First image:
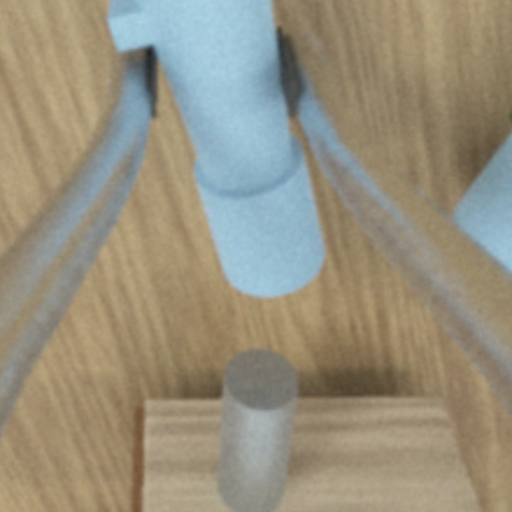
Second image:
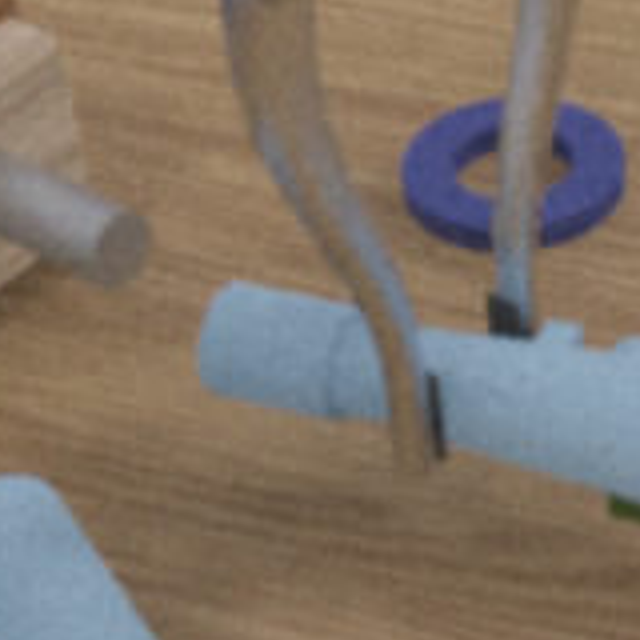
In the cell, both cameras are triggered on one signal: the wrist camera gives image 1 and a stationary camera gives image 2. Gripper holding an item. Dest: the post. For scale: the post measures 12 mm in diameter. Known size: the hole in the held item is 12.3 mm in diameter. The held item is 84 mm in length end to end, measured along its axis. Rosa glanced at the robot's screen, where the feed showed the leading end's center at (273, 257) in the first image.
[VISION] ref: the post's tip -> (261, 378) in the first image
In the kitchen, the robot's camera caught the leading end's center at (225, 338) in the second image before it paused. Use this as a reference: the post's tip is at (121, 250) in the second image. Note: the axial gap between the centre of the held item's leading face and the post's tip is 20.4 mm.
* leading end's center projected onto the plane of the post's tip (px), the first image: (264, 348)
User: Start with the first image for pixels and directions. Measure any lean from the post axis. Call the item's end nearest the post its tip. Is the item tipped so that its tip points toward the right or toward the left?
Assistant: Its tip points toward the right.
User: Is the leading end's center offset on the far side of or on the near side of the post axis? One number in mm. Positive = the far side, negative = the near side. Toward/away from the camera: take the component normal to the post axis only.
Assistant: 6.1
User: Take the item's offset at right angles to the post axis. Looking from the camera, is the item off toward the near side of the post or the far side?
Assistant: Far side
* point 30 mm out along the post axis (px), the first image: (275, 237)
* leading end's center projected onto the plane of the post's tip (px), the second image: (122, 287)
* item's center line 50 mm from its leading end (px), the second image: (555, 410)
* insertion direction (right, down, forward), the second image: [-0.79, -0.35, 0.51]
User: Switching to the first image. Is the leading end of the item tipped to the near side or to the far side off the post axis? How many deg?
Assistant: far side, 4°
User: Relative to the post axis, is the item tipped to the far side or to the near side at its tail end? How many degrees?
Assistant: near side, 4°
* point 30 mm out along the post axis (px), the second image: (276, 324)
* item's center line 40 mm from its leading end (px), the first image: (216, 42)
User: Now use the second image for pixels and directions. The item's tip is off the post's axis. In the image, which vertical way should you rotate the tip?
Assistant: Up
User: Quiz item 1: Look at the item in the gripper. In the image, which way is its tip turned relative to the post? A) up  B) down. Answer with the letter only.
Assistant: B
